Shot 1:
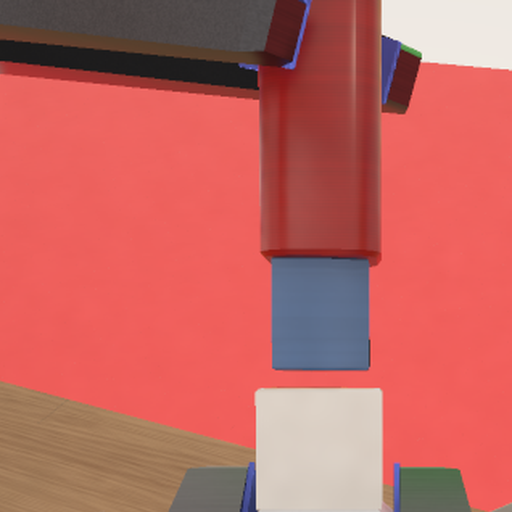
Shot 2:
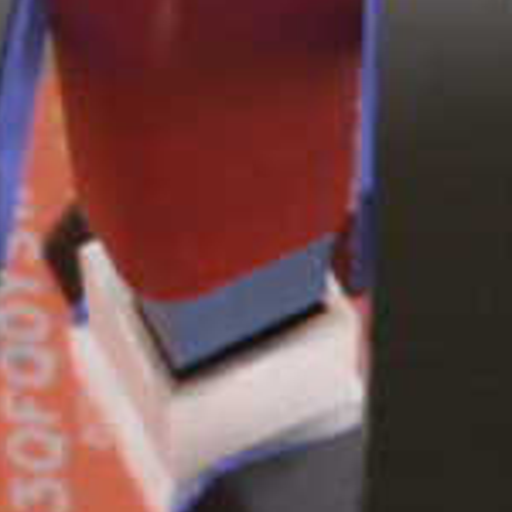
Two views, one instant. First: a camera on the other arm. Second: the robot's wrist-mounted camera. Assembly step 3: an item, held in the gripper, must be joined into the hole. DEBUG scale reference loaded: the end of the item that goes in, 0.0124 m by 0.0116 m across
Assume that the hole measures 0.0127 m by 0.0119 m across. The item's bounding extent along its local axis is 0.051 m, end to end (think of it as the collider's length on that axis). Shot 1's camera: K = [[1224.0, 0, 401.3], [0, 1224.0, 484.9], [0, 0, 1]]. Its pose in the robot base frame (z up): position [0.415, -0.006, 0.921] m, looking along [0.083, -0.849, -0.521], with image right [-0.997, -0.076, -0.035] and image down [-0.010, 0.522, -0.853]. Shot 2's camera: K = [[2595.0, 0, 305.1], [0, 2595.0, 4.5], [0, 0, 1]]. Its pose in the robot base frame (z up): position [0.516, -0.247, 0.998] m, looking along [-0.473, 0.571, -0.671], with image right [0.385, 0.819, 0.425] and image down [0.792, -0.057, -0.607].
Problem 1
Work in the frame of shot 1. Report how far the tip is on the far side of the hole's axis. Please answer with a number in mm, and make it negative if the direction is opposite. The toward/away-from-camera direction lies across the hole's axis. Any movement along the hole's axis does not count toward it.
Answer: 0.1
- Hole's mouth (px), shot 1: (322, 388)
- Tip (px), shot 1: (322, 370)
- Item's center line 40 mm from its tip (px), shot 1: (322, 43)
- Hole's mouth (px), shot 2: (217, 283)
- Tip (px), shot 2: (215, 270)
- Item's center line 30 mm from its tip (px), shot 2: (207, 69)
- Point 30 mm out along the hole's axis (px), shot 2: (210, 87)
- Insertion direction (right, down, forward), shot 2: [-0.01, 0.52, 0.86]
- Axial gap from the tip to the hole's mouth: 2.2 mm
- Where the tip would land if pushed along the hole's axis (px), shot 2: (216, 283)
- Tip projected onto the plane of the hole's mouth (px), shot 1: (322, 388)
